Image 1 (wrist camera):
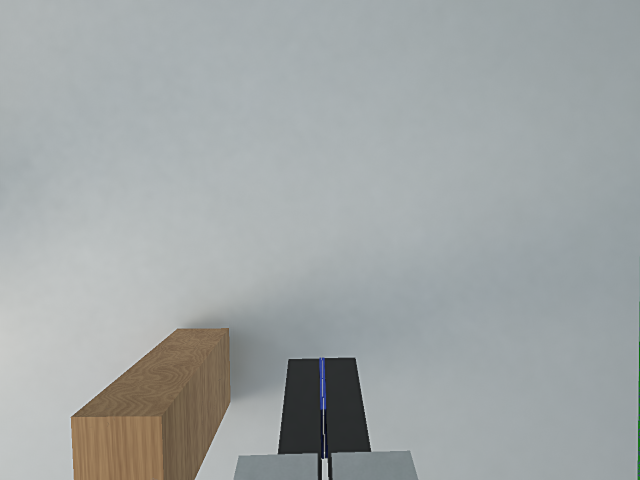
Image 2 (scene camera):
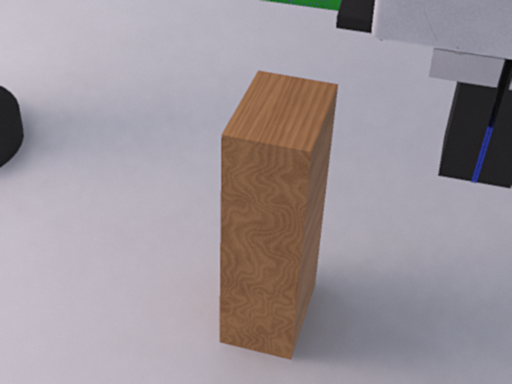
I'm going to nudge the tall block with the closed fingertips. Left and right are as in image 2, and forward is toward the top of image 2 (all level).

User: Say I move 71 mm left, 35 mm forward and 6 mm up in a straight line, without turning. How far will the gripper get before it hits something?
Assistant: About 46 mm
